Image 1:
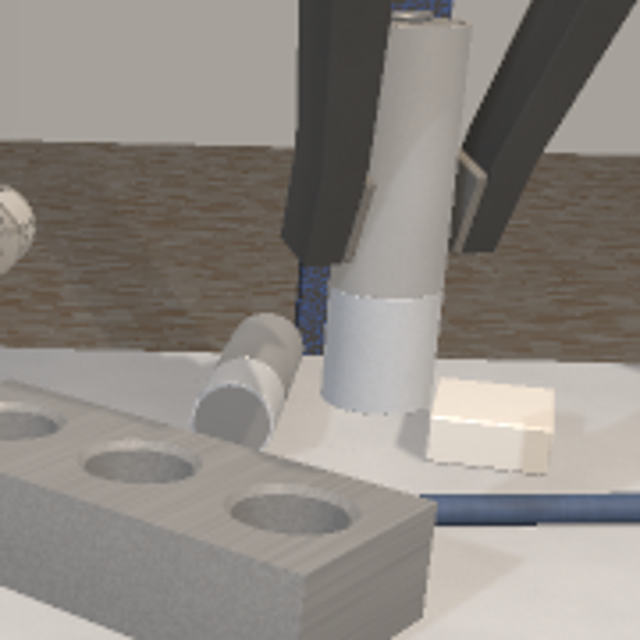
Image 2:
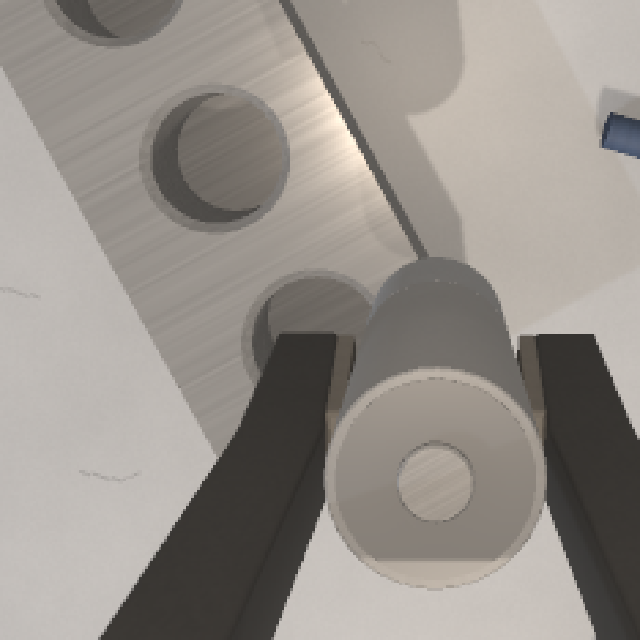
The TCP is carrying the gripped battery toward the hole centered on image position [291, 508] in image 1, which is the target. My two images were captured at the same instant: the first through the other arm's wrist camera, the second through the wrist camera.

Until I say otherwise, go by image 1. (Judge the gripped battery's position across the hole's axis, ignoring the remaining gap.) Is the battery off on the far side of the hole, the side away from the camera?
Yes
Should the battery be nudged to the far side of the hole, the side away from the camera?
No
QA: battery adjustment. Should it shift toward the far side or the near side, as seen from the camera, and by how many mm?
Near side, 17.3 mm
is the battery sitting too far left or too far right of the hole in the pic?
too far right
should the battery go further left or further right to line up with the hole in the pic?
further left
